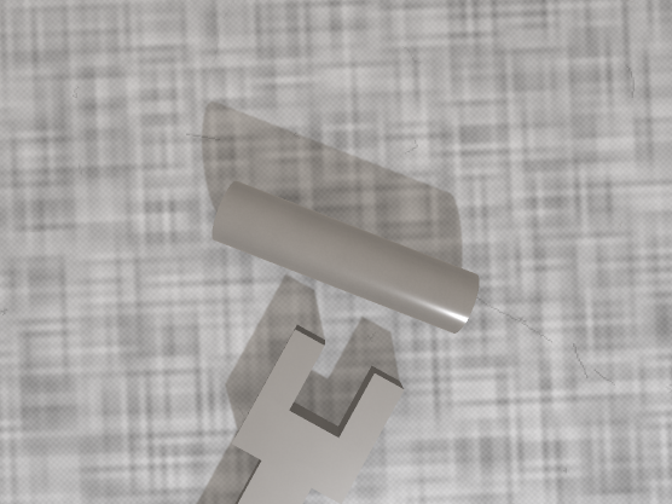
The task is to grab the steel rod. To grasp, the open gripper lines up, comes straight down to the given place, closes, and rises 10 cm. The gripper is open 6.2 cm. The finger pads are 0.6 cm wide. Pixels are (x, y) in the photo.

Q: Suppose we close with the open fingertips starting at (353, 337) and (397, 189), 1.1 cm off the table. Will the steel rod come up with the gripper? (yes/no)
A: yes
